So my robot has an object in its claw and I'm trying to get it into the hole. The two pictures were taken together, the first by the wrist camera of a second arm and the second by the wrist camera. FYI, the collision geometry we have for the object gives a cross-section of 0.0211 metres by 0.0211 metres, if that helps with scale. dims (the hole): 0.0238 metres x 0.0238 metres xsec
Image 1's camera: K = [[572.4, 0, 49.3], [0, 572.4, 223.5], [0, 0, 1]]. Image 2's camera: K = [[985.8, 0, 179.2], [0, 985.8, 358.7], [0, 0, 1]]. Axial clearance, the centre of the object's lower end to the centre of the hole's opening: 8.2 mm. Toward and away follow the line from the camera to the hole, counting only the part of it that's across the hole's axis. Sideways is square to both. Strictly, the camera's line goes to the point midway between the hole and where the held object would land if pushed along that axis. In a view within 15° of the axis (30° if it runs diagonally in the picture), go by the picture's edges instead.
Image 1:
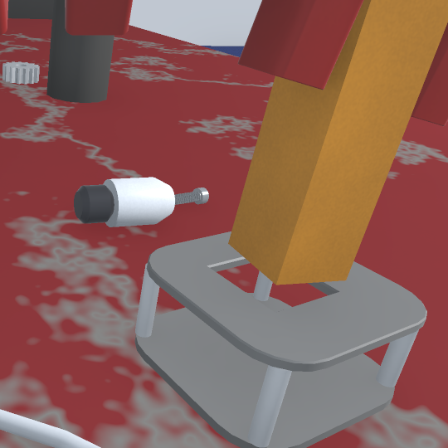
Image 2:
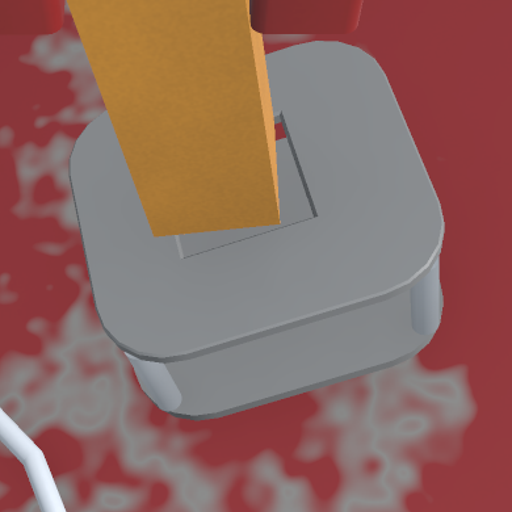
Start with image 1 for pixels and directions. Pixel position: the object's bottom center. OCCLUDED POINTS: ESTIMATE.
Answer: [284, 261]
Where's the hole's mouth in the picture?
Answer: [271, 278]
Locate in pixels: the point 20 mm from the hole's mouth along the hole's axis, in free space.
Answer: [289, 212]
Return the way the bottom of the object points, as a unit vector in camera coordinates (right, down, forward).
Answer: [-0.12, 0.90, 0.43]
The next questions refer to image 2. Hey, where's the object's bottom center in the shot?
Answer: [215, 178]
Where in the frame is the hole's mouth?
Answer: [232, 182]
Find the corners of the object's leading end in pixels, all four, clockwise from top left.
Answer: [154, 136], [274, 121], [280, 224], [153, 237]
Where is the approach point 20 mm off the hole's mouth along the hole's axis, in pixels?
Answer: [210, 110]
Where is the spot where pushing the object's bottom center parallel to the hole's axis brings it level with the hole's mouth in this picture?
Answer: [224, 205]
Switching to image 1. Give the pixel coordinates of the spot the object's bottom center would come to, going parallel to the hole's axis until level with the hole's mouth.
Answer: [277, 288]
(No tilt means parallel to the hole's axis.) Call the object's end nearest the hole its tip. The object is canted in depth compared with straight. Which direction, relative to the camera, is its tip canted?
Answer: Toward the camera
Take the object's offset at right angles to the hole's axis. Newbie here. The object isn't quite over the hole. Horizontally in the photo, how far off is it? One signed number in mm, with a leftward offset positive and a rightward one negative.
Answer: -2 mm
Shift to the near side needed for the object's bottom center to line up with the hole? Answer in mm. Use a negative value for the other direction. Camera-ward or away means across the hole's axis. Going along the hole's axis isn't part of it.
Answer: -5
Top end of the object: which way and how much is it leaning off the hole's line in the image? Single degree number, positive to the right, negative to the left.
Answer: 2°
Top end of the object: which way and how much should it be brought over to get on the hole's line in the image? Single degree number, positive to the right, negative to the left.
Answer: -2°
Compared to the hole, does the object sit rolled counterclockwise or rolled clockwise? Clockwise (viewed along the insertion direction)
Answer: clockwise
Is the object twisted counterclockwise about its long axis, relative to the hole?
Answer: no
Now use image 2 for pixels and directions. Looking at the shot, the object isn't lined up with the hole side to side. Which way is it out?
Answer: Left
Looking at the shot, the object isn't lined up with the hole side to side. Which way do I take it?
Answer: Right
